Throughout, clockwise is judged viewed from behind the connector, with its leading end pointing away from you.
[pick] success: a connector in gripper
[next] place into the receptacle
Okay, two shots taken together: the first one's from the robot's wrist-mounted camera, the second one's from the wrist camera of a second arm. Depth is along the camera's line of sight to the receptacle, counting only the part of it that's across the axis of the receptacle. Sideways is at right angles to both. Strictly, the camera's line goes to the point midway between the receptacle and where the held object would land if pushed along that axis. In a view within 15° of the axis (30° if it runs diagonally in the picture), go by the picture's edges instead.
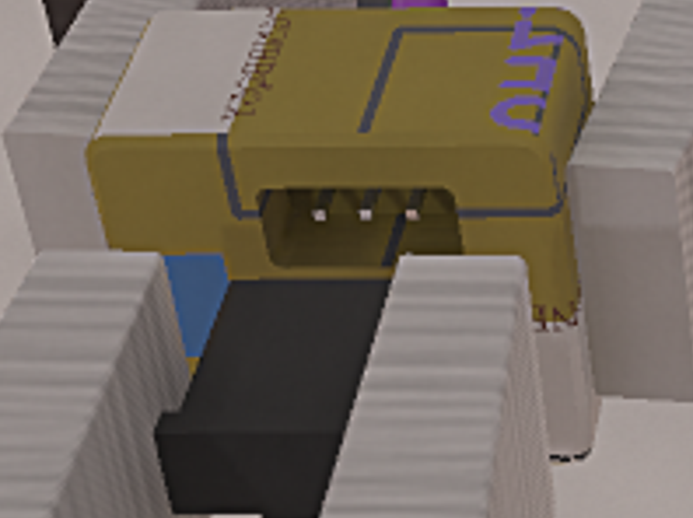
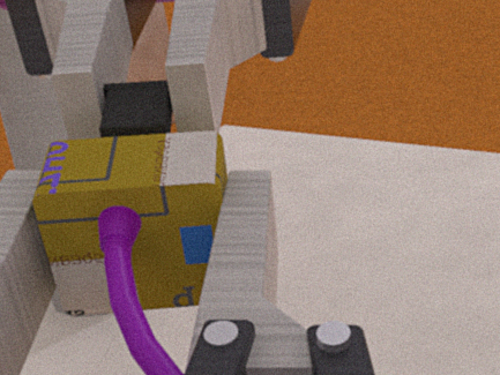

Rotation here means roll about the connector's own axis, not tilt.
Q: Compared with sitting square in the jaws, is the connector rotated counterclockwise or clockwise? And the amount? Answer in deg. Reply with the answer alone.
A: counterclockwise, 1 degree
